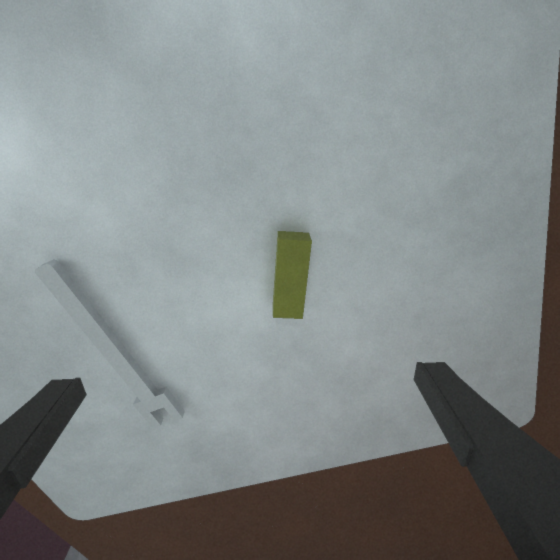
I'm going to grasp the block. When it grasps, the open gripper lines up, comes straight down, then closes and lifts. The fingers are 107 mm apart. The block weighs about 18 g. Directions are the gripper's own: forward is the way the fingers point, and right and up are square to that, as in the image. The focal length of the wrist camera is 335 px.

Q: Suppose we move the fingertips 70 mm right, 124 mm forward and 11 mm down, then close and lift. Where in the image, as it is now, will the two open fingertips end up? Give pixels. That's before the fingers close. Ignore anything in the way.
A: (284, 261) and (442, 254)

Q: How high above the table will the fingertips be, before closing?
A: 6 mm

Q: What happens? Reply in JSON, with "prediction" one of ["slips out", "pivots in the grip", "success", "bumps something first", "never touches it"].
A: {"prediction": "bumps something first"}
